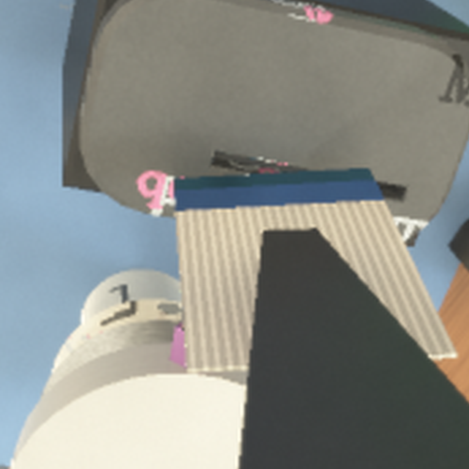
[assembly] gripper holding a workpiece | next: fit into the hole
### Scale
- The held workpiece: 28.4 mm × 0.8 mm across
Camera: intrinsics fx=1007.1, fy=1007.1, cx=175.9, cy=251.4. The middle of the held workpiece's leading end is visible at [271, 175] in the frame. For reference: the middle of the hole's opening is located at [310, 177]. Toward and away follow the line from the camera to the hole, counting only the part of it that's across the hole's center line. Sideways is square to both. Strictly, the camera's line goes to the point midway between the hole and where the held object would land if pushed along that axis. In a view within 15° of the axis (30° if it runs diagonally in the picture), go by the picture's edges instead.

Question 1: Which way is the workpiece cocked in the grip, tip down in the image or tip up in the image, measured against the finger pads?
up

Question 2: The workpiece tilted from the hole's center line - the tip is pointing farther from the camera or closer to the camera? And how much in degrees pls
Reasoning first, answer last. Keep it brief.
If it were straight, the workpiece would be seen about 24° from end-on
It's seen about 26° from end-on
Its back end leans 26 - 24 = 2° farther from the camera, so its tip points closer to the camera
Answer: closer, 2 deg

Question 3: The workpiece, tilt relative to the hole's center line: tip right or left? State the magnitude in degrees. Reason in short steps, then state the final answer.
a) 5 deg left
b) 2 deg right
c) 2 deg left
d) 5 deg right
Tip at [271, 175]
10 mm back along its center line: [279, 207]
If it were straight, that would be at [284, 202]
The difference has a component of 6.9 px left
At about 7.44 px/mm, that's 6.9 / 7.44 = 0.9 mm
Its back end leans asin(0.9 / 10) = 5° that way, so its tip points right
Answer: d

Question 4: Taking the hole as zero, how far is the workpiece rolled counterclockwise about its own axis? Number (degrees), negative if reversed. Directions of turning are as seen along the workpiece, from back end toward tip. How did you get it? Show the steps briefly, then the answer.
Across its tip, its midline runs from [175, 180] to [366, 170]
Matched to the hole, that would run from [177, 156] to [361, 193]
So it's rolled about 16° counterclockwise
Answer: +16

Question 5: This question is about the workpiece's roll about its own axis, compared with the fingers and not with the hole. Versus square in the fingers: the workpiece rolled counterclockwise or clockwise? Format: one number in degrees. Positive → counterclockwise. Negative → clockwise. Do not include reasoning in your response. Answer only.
0

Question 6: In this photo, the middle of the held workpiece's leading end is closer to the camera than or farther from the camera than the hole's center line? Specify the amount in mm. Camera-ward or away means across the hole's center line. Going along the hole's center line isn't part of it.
closer, 4.1 mm

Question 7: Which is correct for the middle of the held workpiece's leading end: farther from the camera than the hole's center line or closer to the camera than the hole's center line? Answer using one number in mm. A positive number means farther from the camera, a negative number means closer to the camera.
-4.1

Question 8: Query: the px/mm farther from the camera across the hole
6.2

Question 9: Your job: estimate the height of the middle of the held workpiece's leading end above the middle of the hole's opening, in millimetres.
1.6 mm

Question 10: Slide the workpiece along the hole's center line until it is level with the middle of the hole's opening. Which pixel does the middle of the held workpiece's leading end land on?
[269, 171]

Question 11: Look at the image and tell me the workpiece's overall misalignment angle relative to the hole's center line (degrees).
6 deg
